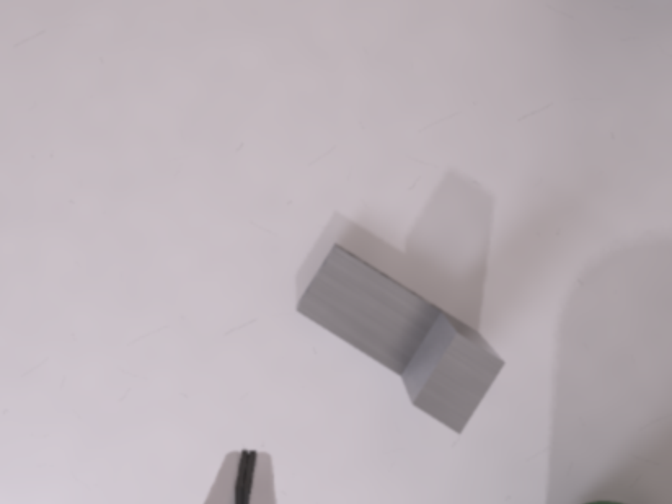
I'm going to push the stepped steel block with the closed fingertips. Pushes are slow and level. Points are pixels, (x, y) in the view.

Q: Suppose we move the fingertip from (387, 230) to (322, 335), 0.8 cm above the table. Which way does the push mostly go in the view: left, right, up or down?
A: down

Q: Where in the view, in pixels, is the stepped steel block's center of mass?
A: (416, 343)

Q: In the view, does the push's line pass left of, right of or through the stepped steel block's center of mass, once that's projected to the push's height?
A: Left of it

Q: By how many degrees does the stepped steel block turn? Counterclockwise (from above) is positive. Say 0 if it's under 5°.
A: 44
